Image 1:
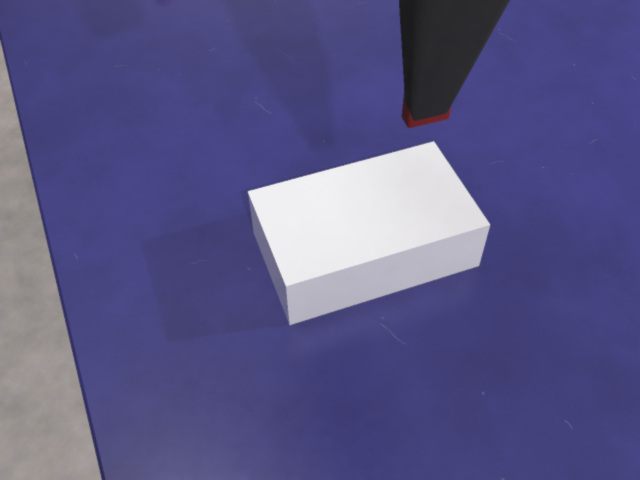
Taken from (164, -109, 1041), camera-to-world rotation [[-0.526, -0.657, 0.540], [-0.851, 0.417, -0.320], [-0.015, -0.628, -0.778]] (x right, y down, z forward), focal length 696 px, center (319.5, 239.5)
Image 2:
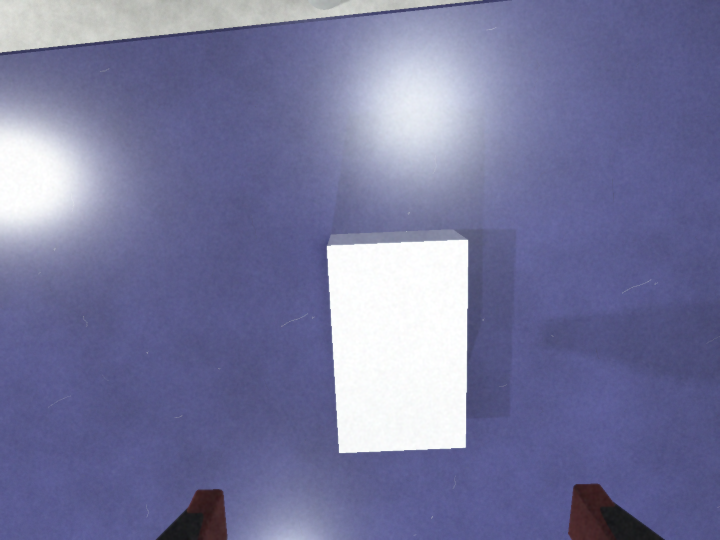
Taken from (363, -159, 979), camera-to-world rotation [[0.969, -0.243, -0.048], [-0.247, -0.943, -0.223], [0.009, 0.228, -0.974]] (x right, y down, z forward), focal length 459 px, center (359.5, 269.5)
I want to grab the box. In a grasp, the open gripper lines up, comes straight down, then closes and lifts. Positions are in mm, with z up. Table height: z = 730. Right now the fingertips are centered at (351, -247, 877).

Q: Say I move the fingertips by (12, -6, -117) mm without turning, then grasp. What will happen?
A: It's held firmly, and lifts cleanly.

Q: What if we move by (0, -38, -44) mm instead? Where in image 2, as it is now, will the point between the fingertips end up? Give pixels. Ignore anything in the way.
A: (411, 508)

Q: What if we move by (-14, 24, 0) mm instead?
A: (321, 442)

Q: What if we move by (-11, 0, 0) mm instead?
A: (358, 520)

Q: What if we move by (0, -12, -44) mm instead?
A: (395, 449)

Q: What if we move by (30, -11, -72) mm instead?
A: (460, 388)

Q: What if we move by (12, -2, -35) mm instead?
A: (424, 430)

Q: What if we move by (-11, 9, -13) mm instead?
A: (347, 459)
